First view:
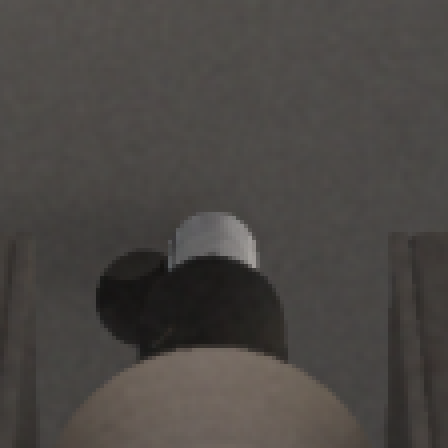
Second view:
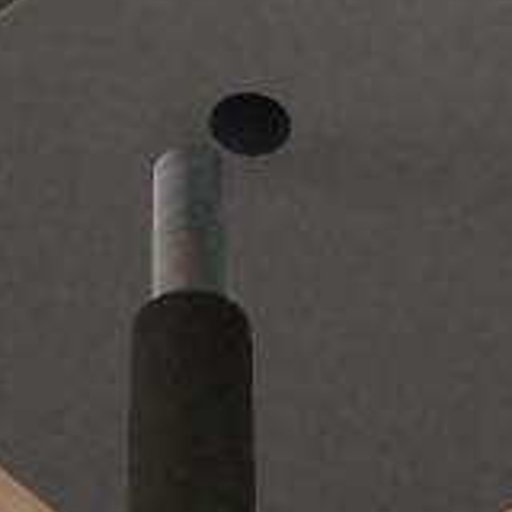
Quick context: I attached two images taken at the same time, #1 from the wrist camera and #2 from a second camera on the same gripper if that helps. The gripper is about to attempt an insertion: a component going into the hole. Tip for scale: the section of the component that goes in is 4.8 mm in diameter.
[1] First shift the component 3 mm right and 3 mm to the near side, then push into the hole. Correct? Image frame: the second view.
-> Not yet. Swing the component's rear end 5 degrees left, pivoting on its tip. Then make that move, and slide it straight in.
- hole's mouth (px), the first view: x=143, y=298
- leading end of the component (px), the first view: x=212, y=255
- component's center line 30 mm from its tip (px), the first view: x=212, y=418
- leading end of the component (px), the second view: x=191, y=171
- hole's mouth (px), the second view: x=250, y=124
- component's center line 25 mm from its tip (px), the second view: x=191, y=464
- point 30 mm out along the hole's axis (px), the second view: x=210, y=477
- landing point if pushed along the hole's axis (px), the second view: x=193, y=153
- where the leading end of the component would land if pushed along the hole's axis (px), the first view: x=209, y=247
